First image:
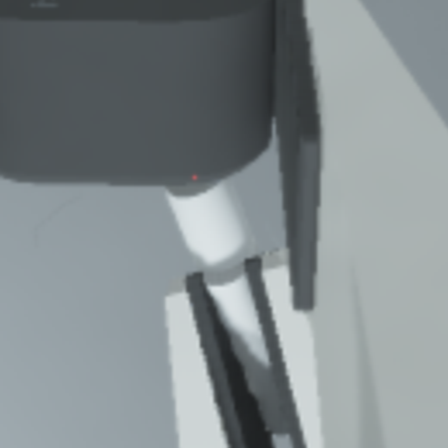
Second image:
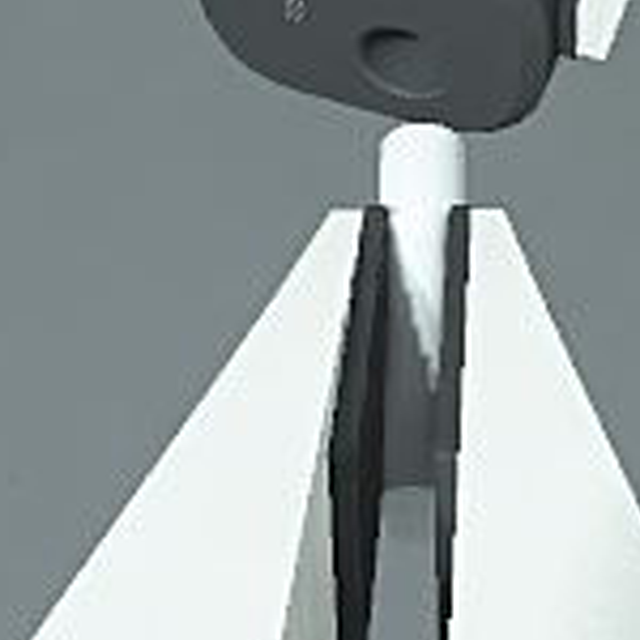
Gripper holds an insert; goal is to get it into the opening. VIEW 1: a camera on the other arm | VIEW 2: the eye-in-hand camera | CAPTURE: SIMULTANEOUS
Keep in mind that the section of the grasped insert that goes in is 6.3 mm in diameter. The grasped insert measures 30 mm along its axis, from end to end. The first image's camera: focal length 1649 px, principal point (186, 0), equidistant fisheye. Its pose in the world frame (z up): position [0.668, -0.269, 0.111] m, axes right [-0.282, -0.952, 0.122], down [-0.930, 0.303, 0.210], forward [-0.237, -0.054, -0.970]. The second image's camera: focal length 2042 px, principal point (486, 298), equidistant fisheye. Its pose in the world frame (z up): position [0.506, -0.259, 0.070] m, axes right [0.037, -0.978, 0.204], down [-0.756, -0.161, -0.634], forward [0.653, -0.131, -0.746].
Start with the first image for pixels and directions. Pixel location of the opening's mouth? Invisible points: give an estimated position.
(153, 126)

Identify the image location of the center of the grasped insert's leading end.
(195, 178)

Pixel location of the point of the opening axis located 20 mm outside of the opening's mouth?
(154, 308)

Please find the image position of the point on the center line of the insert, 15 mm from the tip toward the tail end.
(243, 296)

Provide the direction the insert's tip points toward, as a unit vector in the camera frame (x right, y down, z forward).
[-0.32, -0.84, -0.43]

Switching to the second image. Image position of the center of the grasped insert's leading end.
(423, 145)

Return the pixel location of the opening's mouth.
(402, 63)

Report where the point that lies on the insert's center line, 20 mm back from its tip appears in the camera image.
(417, 385)

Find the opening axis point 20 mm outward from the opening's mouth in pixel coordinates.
(304, 261)

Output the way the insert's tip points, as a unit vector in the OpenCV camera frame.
[0.00, -0.88, 0.48]

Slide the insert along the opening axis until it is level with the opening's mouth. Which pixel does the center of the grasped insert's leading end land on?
(450, 87)

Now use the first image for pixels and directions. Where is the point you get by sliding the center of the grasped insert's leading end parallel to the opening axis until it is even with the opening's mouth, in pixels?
(195, 120)

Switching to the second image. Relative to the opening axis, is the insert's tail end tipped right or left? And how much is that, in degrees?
20° right

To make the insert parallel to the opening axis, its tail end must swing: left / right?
left

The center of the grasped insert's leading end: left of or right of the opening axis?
right

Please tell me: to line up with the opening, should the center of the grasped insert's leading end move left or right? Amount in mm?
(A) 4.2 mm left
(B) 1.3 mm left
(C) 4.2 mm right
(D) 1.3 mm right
A

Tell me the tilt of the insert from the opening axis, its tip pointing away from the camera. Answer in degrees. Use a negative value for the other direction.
-1

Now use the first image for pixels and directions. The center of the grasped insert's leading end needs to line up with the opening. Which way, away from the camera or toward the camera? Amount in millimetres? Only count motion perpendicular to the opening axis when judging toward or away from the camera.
1.2 mm toward
